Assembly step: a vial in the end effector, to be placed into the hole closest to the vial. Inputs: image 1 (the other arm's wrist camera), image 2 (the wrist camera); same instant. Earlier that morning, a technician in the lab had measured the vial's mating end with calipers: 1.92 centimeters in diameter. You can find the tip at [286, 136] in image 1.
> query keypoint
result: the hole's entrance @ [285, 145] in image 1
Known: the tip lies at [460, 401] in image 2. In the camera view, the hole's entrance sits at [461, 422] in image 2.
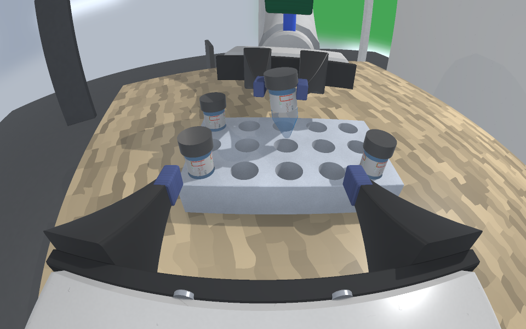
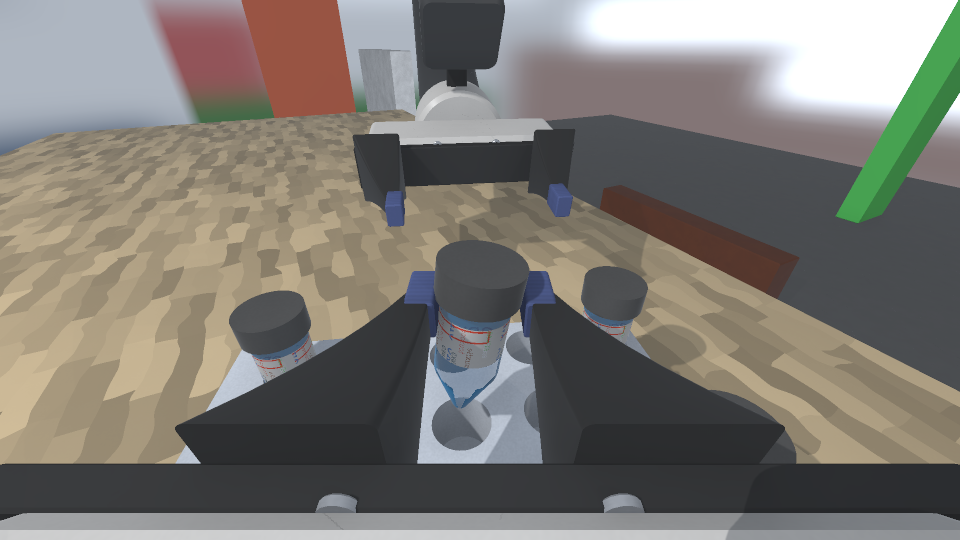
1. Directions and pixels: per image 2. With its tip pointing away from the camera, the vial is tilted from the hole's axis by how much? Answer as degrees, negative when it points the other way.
0
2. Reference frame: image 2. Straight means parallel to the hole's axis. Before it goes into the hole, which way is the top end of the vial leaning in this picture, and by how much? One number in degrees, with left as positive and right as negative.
-8°
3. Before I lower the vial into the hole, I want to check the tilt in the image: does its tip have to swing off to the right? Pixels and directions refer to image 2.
Yes
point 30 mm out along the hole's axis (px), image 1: [288, 111]
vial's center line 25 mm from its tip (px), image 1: [284, 107]
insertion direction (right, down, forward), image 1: [0.00, 0.78, 0.63]
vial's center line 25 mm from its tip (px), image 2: [469, 344]
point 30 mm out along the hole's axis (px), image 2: [458, 357]
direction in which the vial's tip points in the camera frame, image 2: [-0.14, 0.84, 0.52]
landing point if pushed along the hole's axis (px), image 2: [460, 419]
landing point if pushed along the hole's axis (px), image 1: [286, 146]
